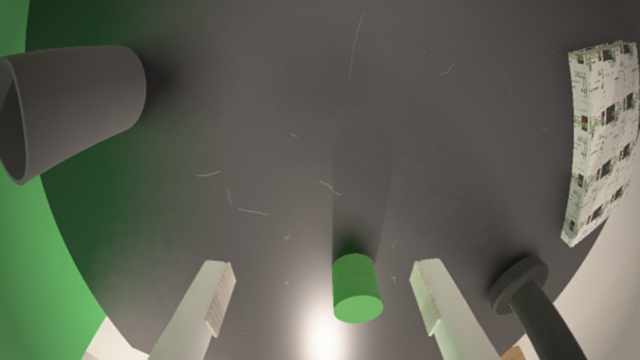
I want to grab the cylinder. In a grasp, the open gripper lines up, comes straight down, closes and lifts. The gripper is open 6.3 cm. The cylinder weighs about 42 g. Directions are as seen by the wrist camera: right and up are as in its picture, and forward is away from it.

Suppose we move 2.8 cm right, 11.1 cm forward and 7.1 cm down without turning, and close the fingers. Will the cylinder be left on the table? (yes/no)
yes

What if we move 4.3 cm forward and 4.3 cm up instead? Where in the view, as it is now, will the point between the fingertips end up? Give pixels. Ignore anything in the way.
(321, 157)

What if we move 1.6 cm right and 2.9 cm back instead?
(393, 316)

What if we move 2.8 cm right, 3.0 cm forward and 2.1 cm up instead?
(383, 204)

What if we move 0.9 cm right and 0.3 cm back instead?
(351, 278)
